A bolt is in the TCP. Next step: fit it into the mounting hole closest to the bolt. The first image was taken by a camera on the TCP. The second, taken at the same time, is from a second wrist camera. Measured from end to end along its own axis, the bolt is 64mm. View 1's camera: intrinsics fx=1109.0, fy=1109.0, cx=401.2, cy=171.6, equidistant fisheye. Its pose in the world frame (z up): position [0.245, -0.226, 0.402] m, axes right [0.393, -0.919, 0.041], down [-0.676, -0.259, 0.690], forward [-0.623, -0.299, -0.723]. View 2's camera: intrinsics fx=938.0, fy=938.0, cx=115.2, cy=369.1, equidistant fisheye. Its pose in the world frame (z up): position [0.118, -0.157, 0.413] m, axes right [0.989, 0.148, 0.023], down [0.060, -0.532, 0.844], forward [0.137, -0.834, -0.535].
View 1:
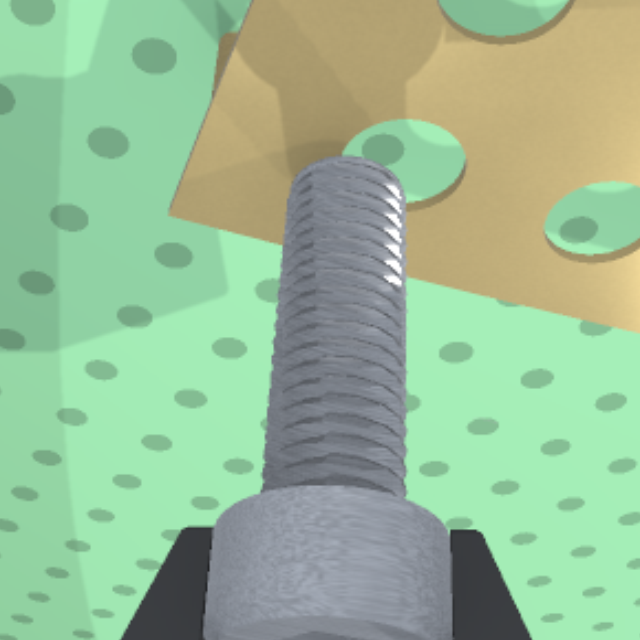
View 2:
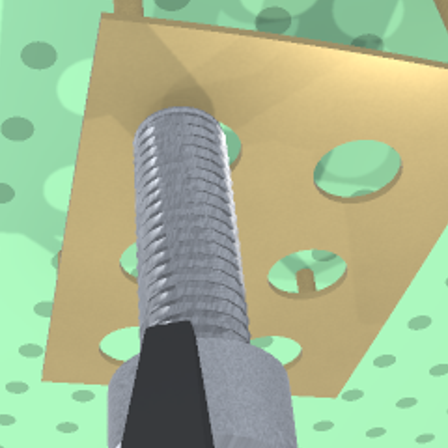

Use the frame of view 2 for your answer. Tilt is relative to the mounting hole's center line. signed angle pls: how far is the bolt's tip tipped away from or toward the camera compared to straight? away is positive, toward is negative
+2°
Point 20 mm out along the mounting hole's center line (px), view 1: (409, 279)
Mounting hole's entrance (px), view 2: (194, 153)

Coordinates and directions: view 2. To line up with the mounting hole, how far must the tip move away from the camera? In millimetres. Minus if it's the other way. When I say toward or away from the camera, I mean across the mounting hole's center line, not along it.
7

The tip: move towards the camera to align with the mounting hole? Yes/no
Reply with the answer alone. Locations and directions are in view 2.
No
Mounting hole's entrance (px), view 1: (403, 167)
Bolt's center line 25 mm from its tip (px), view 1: (340, 344)
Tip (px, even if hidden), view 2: (179, 139)
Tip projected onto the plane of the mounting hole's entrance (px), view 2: (177, 124)
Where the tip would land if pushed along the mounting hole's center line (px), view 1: (346, 176)

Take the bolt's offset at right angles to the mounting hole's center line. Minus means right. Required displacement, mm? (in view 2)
-2 mm

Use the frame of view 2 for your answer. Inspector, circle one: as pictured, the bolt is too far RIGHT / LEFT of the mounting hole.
Left
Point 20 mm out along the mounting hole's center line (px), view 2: (203, 238)
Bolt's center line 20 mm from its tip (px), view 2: (186, 223)
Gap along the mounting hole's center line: 4 mm
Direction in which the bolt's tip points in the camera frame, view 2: [-0.01, -0.82, 0.57]
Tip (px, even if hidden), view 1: (347, 195)

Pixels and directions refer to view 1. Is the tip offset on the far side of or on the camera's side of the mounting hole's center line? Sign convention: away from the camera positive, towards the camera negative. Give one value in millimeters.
1

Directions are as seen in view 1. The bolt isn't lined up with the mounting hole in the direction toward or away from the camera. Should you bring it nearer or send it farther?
Nearer
